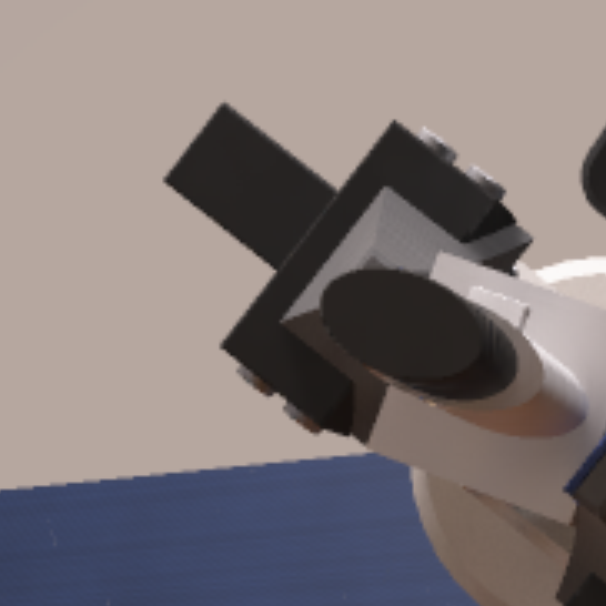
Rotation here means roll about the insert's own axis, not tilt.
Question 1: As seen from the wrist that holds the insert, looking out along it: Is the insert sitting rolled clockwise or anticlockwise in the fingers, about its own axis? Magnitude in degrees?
Clockwise, 17.9°
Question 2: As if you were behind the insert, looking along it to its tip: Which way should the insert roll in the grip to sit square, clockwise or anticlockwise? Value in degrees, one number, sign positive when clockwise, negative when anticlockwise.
-17.9
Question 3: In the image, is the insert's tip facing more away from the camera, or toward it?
Toward
